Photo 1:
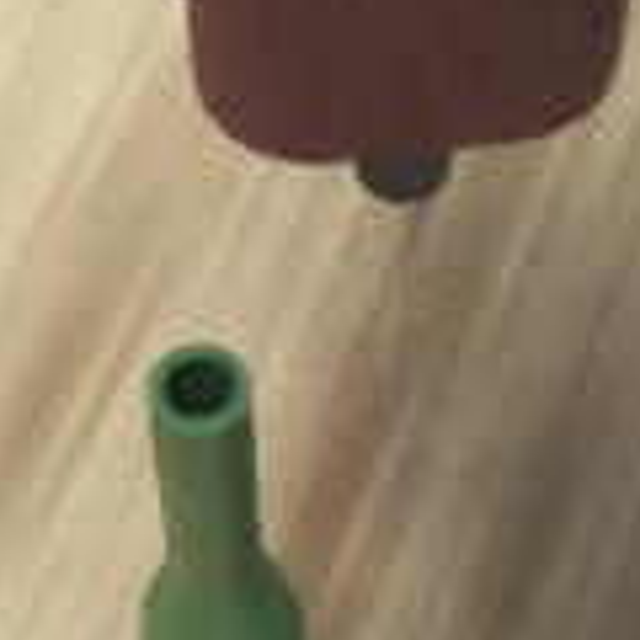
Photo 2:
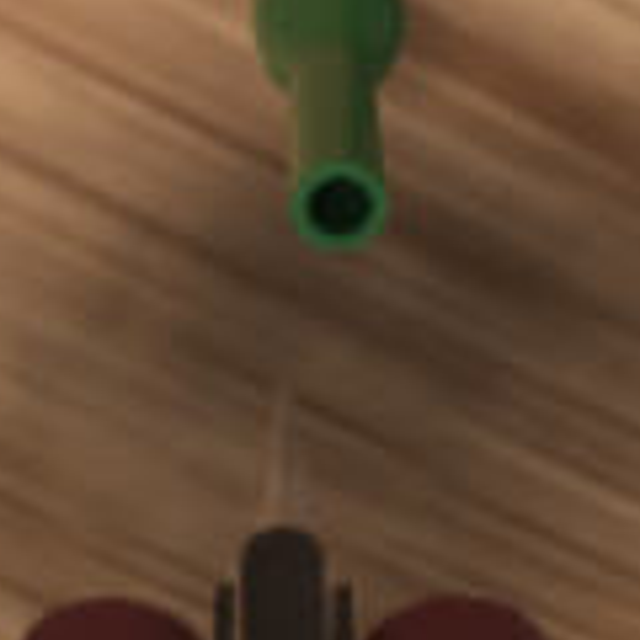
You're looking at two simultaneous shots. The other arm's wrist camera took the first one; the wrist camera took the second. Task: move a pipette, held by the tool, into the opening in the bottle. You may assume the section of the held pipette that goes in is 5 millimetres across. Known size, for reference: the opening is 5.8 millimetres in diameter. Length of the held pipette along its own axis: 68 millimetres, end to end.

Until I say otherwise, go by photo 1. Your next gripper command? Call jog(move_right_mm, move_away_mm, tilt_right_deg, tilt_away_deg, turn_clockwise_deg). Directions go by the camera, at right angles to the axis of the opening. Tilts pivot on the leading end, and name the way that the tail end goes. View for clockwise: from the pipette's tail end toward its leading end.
jog(-14.9, 3.3, 0, 0, 0)

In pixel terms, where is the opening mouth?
(199, 388)

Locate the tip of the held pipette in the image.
(391, 377)

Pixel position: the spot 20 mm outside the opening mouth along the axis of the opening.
(185, 242)

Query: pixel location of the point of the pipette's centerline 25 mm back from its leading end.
(401, 180)

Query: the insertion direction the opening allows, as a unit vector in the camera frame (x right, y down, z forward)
[0.00, 0.47, 0.88]

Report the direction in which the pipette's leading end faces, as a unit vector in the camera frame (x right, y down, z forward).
[0.00, 0.47, 0.88]

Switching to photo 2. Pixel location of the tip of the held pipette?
(282, 389)

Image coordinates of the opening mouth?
(339, 206)

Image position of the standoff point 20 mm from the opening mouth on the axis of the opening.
(345, 313)

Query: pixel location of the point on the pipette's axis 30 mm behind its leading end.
(283, 583)

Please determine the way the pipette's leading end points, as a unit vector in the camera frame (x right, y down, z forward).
[0.00, -0.34, 0.94]

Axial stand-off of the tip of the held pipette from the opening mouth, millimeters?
6.4 mm

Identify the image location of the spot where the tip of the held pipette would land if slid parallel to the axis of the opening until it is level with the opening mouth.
(282, 354)

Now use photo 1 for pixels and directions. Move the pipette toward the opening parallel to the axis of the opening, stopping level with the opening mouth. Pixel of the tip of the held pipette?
(389, 419)

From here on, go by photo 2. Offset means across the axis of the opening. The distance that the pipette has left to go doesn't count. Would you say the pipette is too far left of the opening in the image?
Yes

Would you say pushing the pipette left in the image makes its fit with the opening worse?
Yes
